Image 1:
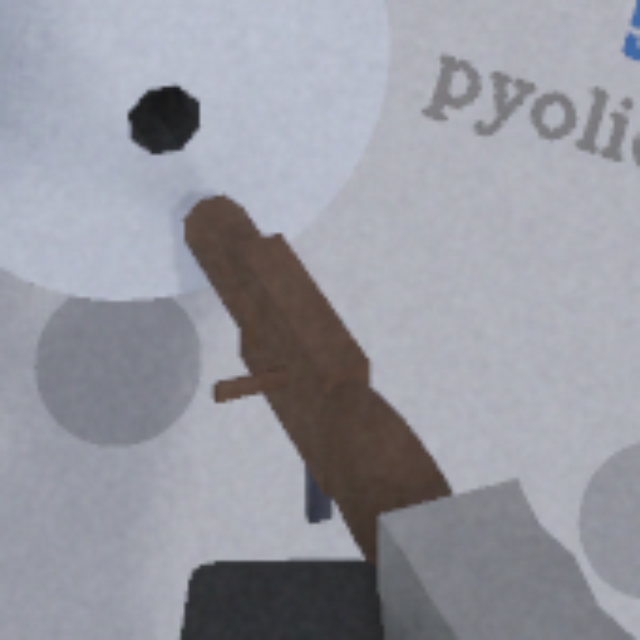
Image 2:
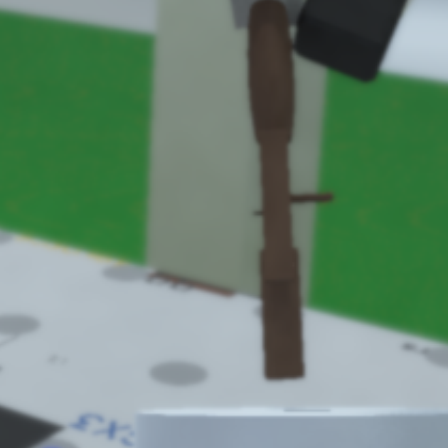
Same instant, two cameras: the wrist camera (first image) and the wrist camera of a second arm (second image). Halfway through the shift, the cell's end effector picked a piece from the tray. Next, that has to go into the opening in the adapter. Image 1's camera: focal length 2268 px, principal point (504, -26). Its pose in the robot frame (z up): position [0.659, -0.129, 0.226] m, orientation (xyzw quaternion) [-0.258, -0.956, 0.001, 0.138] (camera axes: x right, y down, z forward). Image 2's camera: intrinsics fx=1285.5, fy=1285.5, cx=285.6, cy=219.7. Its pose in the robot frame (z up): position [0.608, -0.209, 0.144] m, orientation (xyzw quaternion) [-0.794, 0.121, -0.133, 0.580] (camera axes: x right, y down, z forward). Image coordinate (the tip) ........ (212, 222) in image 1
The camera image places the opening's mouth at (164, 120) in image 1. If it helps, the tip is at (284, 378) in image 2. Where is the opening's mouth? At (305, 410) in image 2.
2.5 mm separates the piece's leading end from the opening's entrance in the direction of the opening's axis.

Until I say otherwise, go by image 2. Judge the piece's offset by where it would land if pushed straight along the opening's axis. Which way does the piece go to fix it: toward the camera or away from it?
Toward the camera, 5.5 mm.
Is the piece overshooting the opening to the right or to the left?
left
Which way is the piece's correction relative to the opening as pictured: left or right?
Right
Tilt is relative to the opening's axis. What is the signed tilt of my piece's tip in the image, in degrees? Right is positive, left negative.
3°
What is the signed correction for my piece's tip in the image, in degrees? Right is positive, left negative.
-3°
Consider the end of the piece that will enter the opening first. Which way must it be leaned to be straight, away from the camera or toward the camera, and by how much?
Away from the camera, 4°
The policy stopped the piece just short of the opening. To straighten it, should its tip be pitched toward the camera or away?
Its tip should be pitched away from the camera.
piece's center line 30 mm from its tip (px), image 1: (423, 545)
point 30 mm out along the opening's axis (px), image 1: (333, 382)
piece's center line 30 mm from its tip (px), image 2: (269, 38)
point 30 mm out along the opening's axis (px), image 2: (303, 42)
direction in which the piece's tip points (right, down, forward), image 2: [0.05, 0.98, -0.20]
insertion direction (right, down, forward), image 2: [0.00, 0.99, -0.12]
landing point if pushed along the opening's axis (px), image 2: (284, 408)
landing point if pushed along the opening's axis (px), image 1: (201, 203)
